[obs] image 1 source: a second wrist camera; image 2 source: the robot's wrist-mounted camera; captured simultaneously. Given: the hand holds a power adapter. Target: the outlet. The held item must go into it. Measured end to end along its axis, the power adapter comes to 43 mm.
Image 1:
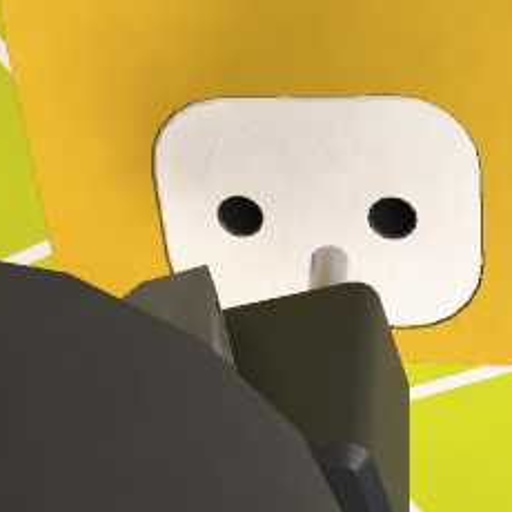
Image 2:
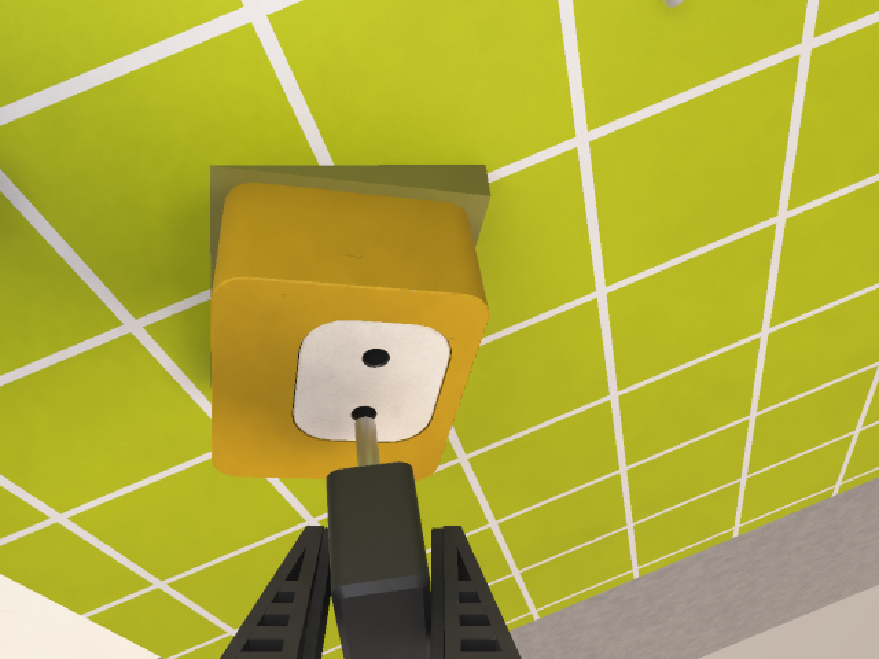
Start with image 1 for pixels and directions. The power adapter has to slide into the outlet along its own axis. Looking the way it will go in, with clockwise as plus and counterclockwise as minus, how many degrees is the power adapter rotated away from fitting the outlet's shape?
-12.1°

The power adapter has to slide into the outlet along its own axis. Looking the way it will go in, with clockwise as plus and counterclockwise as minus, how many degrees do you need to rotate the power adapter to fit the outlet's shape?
+12.1°

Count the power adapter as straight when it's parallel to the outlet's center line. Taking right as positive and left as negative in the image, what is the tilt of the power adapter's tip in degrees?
-6.2°

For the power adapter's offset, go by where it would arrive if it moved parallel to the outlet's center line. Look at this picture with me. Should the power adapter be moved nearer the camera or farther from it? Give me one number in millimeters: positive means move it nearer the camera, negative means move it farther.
+2 mm

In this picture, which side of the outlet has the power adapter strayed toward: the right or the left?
It has strayed toward the left.
